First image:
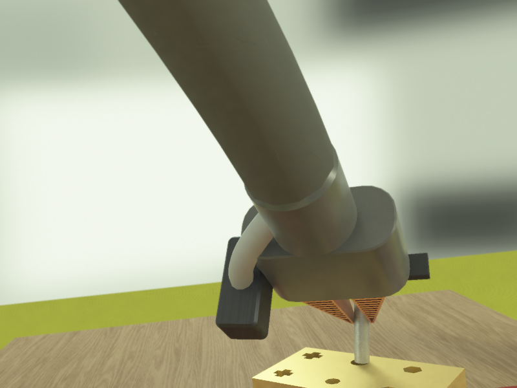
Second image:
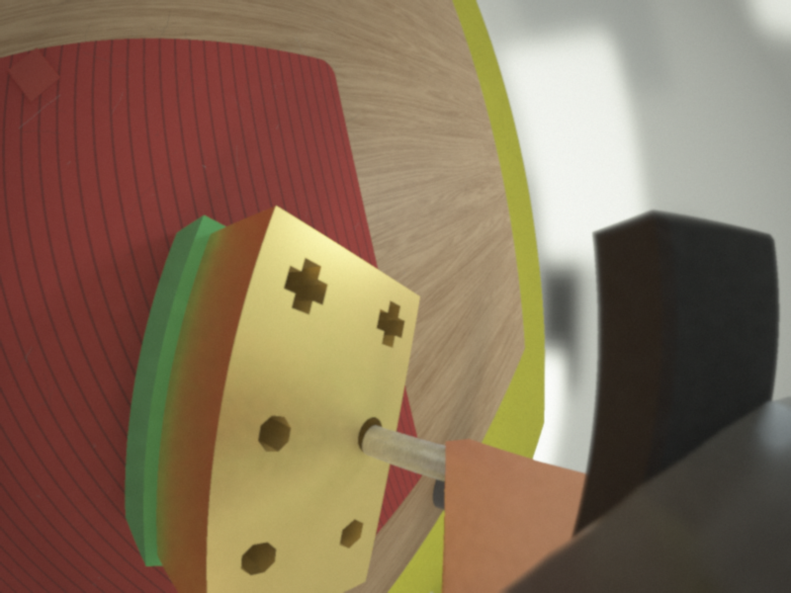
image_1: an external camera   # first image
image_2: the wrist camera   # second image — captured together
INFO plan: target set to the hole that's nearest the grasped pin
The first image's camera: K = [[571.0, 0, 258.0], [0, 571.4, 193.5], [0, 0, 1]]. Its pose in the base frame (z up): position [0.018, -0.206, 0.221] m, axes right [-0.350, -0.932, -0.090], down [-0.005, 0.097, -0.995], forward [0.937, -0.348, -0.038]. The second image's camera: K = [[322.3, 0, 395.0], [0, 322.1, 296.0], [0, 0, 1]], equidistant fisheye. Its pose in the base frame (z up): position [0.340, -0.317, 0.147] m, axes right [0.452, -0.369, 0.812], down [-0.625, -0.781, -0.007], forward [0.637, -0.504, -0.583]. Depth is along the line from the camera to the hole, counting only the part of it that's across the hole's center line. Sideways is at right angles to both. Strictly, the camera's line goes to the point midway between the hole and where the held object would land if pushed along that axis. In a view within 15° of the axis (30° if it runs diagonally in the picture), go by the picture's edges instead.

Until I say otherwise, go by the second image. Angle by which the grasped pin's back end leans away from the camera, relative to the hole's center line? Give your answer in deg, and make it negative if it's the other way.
5
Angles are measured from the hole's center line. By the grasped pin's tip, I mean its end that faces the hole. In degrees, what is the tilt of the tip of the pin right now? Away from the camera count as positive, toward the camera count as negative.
-5°
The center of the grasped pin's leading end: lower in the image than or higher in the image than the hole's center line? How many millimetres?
Lower, 1.6 mm
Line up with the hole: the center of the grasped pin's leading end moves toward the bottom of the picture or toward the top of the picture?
Up
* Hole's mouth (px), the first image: (359,362)
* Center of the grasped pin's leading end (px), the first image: (362,361)
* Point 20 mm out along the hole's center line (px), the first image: (357,334)
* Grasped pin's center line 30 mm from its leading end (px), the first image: (361,319)
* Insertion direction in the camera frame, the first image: [0.09, 1.00, 0.04]
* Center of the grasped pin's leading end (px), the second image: (371,440)
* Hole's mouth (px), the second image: (370,435)
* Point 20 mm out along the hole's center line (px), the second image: (421,450)
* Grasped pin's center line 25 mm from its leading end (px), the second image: (439,462)
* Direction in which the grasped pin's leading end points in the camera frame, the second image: [-0.85, -0.06, 0.53]
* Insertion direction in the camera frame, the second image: [-0.81, 0.01, 0.58]
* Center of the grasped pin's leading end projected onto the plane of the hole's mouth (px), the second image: (370,439)
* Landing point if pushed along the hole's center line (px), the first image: (362,362)
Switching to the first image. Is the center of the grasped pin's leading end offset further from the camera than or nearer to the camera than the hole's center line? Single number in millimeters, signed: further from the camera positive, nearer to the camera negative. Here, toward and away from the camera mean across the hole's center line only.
-0.4
